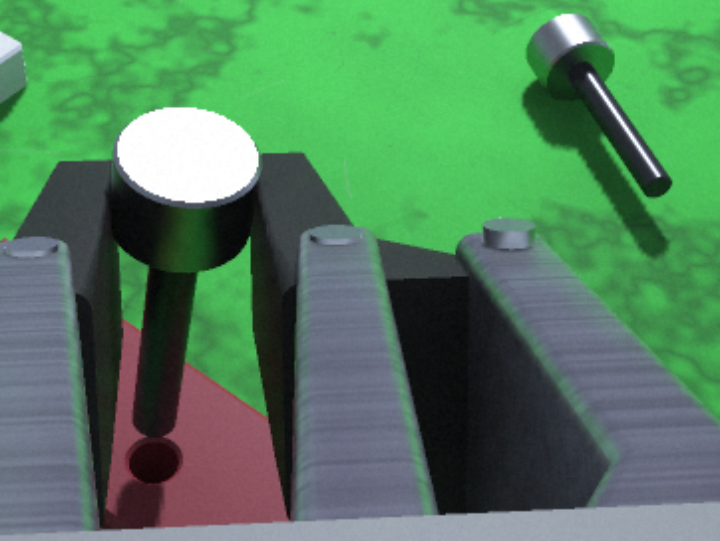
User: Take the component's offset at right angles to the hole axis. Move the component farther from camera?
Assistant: No
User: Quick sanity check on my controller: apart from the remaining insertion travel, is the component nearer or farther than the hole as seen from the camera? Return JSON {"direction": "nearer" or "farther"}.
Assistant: {"direction": "farther"}
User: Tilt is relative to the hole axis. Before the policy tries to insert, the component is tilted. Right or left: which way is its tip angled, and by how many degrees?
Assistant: Left, 7 degrees
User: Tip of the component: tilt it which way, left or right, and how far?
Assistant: 7° to the right
